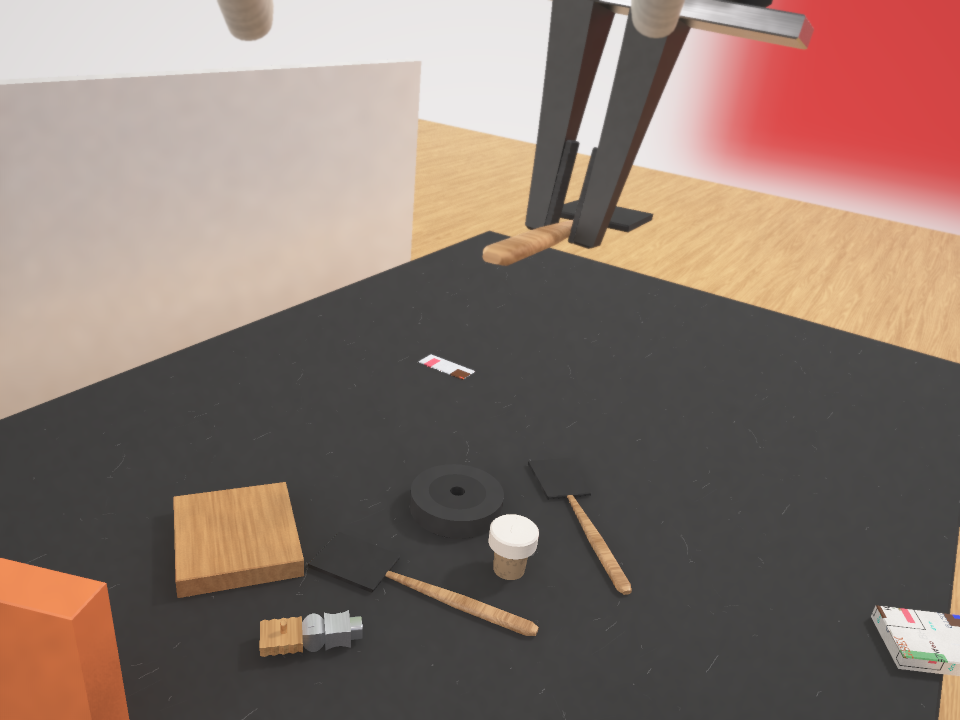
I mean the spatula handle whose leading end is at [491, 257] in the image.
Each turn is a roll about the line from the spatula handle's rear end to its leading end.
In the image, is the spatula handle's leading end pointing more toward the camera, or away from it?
toward
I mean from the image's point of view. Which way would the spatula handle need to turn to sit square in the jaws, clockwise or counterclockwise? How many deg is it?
clockwise, 4°
